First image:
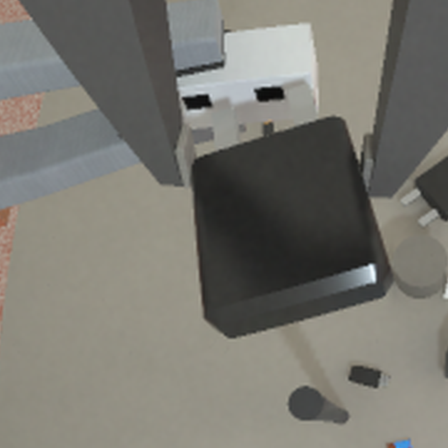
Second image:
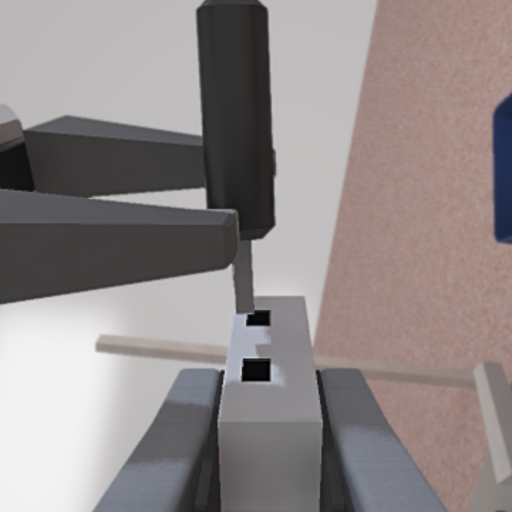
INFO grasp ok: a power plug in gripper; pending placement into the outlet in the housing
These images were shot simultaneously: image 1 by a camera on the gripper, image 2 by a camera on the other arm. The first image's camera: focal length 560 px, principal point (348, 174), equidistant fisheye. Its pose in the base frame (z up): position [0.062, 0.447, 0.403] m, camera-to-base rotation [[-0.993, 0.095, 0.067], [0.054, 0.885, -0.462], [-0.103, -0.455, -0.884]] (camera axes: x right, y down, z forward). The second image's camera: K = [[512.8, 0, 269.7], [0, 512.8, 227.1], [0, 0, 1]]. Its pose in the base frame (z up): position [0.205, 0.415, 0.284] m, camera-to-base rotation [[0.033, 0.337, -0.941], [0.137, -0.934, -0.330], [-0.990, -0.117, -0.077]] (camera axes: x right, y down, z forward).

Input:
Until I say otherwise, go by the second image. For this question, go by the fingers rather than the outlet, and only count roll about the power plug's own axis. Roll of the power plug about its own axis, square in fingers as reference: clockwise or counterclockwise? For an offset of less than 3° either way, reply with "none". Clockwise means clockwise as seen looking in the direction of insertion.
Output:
Counterclockwise

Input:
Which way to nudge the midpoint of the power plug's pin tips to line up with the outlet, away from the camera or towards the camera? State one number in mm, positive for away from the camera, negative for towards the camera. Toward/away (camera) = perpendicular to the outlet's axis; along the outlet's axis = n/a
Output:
-9.8

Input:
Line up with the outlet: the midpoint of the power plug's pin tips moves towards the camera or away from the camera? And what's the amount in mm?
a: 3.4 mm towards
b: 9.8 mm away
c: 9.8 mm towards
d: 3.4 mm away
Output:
c

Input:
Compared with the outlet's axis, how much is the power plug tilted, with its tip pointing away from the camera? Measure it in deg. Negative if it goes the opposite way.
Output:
-10

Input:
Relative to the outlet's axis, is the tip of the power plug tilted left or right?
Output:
Right

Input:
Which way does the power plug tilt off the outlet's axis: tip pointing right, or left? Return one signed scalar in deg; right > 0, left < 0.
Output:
2

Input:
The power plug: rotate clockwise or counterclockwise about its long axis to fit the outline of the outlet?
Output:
Clockwise

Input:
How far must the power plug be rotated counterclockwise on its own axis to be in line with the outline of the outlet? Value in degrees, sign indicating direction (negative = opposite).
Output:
-6
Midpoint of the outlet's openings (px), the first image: (233, 98)
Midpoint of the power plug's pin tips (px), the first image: (261, 101)
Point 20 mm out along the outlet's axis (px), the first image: (227, 151)
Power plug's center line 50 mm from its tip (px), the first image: (290, 255)
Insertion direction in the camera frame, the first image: [-0.05, -0.81, 0.58]
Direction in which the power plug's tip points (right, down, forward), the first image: [-0.22, -0.76, 0.60]
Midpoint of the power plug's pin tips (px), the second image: (242, 296)
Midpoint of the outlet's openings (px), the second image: (257, 341)
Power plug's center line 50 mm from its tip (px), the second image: (232, 83)
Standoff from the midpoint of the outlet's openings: 6.5 mm
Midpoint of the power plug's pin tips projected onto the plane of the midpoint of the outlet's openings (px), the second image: (242, 320)
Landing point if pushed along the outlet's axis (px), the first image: (262, 85)

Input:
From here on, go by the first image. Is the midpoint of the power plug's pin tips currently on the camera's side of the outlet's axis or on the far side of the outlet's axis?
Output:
Camera's side

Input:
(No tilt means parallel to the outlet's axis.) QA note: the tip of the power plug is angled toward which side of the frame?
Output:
Left

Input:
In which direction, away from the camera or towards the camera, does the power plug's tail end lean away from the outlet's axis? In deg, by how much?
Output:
Towards, 5°
